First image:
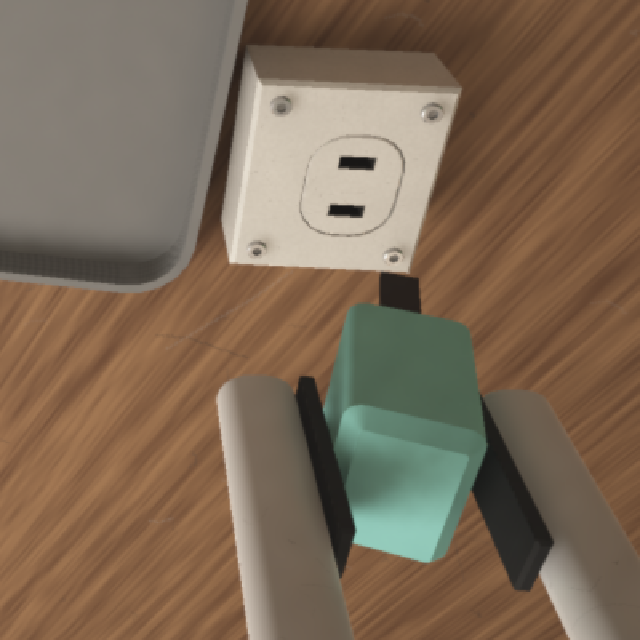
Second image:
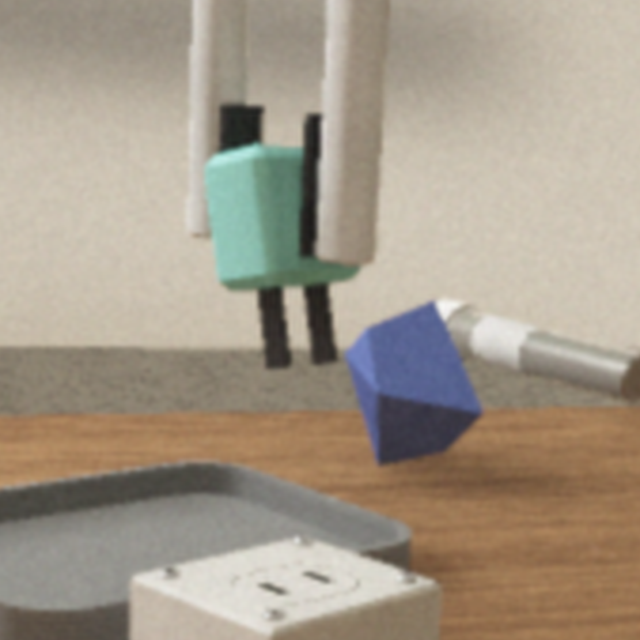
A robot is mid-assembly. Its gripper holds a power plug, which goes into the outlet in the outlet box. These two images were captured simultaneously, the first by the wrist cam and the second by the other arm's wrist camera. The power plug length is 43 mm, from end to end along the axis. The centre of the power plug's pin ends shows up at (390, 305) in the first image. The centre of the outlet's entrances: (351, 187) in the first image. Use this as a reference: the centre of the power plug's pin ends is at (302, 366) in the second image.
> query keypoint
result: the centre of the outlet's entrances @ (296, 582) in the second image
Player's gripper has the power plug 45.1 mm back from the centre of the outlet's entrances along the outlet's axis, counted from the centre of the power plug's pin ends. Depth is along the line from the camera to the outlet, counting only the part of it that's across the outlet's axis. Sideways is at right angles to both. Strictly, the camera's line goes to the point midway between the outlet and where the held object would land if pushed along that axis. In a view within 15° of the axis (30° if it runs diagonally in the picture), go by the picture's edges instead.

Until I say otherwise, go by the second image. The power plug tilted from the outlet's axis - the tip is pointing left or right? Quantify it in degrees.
Right, 10°
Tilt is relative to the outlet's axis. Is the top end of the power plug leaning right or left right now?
Left
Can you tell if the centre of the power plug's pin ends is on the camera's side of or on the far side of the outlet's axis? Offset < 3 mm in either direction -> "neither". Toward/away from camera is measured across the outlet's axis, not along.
Far side
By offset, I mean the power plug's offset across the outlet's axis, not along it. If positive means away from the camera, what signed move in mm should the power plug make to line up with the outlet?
-5.2 mm
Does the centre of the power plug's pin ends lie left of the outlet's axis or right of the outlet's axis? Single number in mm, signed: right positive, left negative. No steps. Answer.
-0.7
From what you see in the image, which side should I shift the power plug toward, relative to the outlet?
The right
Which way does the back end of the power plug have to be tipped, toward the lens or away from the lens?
Toward the lens
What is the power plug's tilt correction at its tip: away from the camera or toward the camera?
The tip needs 11° away from the camera.
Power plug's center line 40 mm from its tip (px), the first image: (395, 479)
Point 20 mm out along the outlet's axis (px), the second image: (300, 490)
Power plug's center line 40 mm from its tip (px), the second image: (278, 169)
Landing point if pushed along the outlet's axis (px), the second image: (293, 575)
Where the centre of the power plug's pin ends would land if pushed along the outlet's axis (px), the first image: (335, 174)
